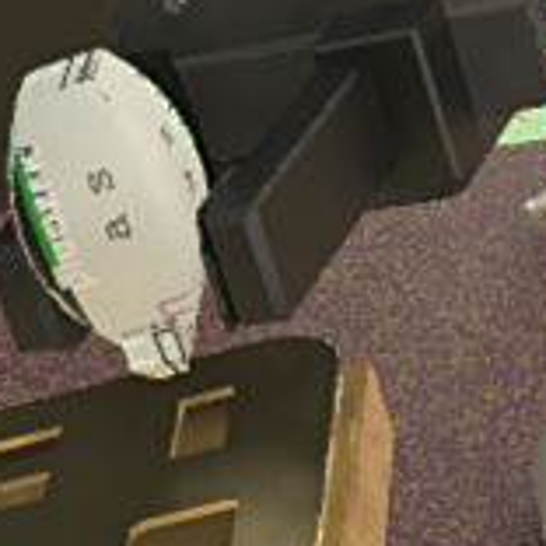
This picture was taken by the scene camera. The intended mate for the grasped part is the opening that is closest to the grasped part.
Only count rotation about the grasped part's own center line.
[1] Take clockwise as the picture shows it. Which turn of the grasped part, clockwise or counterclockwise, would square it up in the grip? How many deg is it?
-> clockwise, 17.0°
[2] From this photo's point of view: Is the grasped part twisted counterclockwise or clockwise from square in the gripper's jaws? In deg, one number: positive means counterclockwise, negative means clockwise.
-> 17.0
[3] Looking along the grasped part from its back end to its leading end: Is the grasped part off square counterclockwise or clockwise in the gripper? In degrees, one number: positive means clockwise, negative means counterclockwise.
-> -17.0
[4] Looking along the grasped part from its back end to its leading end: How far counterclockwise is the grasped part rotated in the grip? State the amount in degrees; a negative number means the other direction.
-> 17.0
